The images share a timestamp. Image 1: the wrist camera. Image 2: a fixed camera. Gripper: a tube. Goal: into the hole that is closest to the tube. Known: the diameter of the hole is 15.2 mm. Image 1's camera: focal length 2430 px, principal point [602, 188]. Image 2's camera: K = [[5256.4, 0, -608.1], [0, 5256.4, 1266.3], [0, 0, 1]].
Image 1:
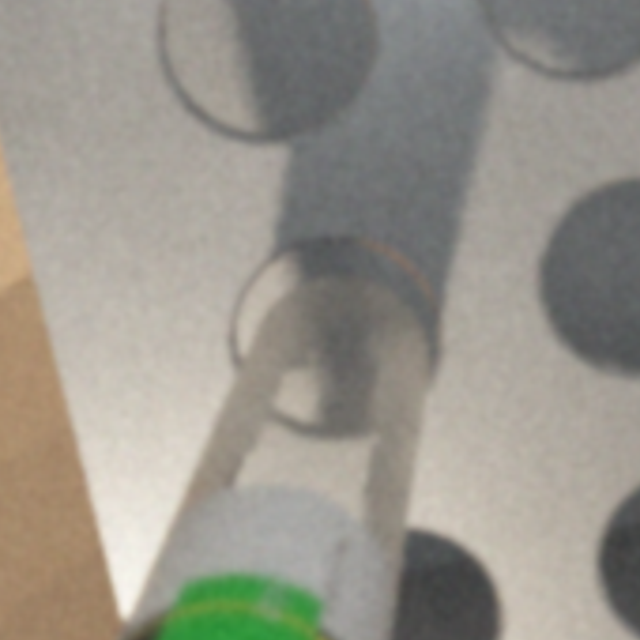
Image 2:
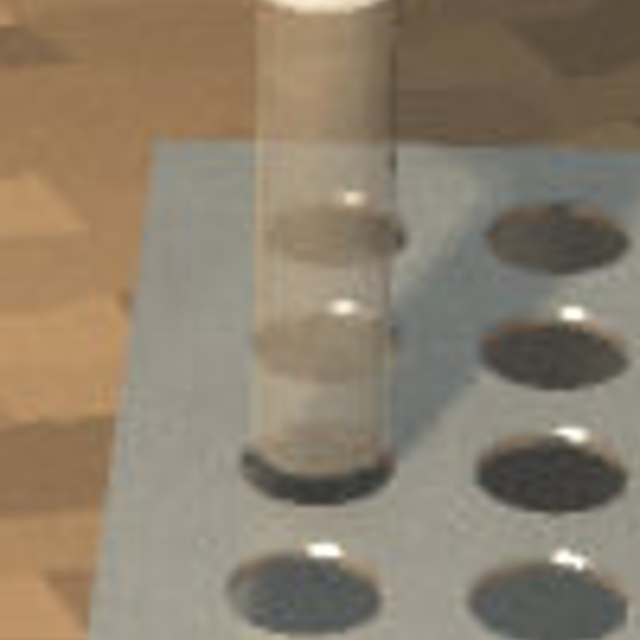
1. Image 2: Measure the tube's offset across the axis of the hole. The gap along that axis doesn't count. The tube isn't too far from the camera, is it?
No, it isn't.
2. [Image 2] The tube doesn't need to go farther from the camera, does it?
Yes, it does.
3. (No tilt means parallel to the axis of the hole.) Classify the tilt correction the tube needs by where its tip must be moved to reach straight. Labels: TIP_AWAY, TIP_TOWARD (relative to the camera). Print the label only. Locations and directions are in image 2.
TIP_AWAY
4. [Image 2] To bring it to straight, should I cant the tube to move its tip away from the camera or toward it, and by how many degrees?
Tip away from the camera, 4°
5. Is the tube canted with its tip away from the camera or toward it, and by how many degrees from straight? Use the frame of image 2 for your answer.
Tip toward the camera, 4°
